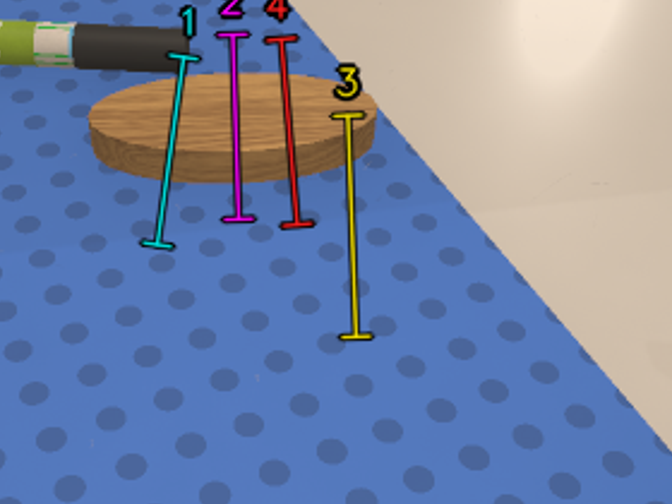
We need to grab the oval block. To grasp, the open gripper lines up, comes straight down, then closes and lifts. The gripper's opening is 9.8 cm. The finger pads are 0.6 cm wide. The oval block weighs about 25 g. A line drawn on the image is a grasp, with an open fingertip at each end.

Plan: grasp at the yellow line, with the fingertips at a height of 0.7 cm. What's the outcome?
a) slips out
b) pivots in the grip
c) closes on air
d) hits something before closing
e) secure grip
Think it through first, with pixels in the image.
Open fingertips: [356, 336] and [347, 115]
Way in: a finger hits the oval block at [336, 98].
Answer: d
